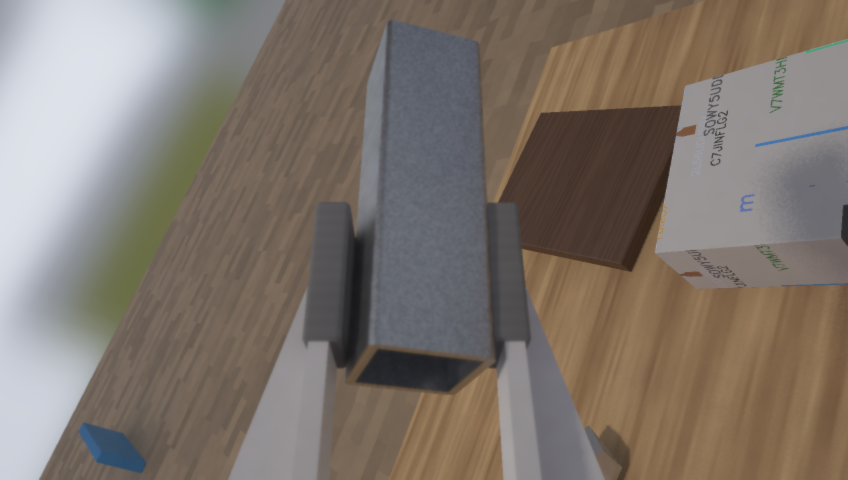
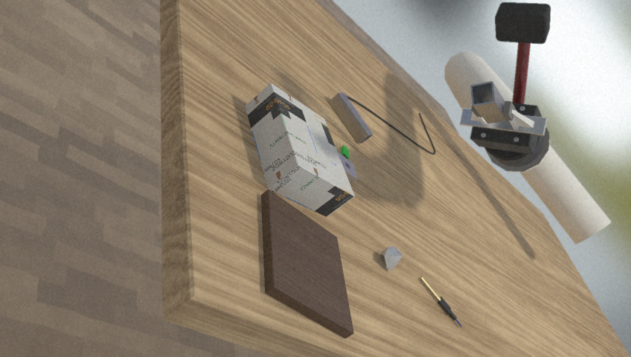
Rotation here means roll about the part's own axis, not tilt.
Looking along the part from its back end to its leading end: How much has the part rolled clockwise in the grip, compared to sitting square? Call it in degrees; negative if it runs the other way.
16.8
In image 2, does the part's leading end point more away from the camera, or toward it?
toward
